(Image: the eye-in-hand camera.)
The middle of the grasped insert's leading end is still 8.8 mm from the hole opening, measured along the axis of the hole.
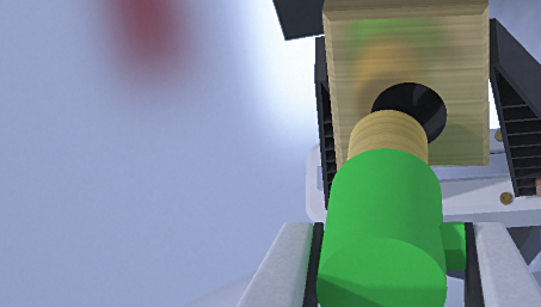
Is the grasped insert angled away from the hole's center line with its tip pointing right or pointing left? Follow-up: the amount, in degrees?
right, 1°
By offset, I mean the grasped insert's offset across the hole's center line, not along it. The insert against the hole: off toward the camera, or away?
away
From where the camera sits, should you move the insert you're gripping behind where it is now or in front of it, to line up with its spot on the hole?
In front
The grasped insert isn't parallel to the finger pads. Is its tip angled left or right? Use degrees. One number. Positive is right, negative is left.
1
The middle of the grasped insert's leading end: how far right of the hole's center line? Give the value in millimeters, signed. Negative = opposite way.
-4.8
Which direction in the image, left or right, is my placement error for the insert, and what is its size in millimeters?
Left, 4.8 mm
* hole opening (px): (408, 116)
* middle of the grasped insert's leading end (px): (388, 142)
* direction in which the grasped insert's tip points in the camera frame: [0.02, -0.41, 0.91]
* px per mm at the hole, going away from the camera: 3.6
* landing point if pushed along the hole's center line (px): (389, 123)
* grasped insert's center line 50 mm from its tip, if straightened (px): (384, 291)
